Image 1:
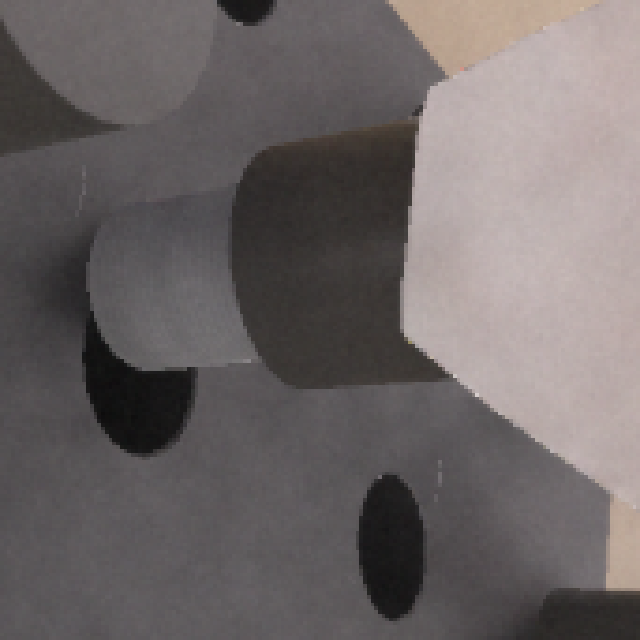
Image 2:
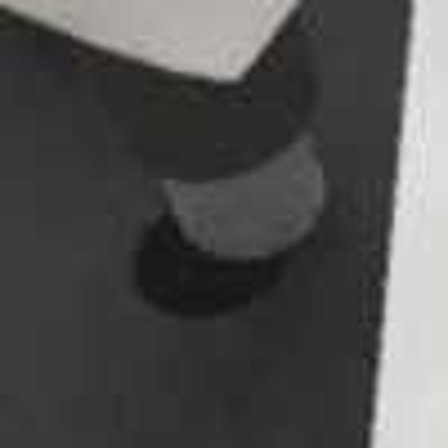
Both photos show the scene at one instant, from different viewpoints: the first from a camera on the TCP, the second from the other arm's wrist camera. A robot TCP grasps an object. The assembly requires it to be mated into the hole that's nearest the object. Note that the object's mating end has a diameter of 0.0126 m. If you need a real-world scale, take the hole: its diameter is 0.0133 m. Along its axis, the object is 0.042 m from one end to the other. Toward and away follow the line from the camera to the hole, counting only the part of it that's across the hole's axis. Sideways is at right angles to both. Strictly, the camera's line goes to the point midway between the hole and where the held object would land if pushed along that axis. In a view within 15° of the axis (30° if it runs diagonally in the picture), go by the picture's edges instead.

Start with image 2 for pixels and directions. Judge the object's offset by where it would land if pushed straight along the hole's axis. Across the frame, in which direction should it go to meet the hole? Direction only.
left
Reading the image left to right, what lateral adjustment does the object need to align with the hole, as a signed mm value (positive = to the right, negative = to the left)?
-4.8 mm
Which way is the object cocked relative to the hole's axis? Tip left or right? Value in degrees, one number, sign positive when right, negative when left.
-1
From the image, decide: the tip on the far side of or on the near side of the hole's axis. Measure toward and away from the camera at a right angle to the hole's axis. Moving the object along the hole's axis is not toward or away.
far side
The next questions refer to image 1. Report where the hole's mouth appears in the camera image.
(143, 364)
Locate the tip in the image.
(138, 287)
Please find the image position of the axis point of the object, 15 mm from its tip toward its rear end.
(311, 264)
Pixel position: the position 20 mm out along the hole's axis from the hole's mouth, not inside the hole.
(379, 343)
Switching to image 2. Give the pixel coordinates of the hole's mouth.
(211, 252)
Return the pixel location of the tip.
(253, 202)
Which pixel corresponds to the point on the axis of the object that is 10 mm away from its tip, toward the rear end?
(225, 129)
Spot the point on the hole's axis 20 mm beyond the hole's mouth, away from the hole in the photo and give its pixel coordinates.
(144, 99)
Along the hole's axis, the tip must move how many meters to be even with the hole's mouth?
0.0003 m
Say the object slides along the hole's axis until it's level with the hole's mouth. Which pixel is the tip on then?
(253, 204)
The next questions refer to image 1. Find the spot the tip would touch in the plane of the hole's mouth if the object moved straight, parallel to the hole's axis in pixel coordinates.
(134, 287)
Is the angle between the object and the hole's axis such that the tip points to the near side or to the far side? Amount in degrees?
near side, 2°
